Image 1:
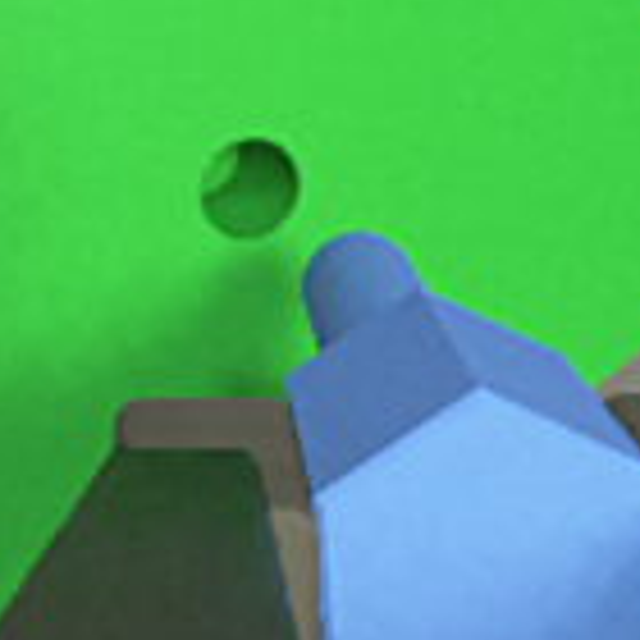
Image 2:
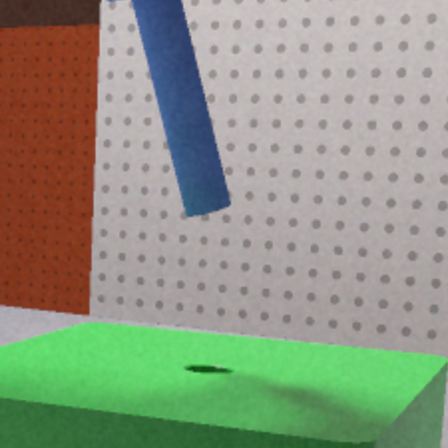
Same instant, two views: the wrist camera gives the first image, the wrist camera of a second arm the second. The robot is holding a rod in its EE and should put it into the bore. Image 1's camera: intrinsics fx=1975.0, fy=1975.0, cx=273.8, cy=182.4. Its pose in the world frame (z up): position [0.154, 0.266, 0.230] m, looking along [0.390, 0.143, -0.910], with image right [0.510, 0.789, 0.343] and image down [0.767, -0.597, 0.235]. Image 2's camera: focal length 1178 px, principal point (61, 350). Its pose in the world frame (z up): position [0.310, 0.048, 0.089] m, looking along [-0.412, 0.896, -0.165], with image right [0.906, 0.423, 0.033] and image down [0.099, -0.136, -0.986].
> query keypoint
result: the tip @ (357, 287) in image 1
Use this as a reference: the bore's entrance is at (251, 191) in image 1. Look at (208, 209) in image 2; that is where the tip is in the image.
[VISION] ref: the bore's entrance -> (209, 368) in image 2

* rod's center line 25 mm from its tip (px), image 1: (389, 356)
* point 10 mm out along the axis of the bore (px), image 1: (285, 215)
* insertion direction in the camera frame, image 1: [-0.34, -0.24, 0.91]
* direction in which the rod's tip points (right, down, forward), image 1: [-0.05, -0.15, 0.99]
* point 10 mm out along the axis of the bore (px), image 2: (211, 323)
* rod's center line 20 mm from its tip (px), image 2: (185, 118)
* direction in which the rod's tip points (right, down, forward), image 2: [0.27, 0.94, 0.23]
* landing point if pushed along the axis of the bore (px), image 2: (200, 369)
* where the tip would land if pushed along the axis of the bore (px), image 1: (229, 191)

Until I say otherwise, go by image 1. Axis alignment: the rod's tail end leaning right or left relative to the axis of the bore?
left

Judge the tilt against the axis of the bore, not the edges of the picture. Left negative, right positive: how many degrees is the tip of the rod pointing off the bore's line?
17°

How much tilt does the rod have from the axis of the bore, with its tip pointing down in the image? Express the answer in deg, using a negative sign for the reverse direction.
6

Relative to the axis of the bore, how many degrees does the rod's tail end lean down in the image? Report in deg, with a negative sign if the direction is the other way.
-6
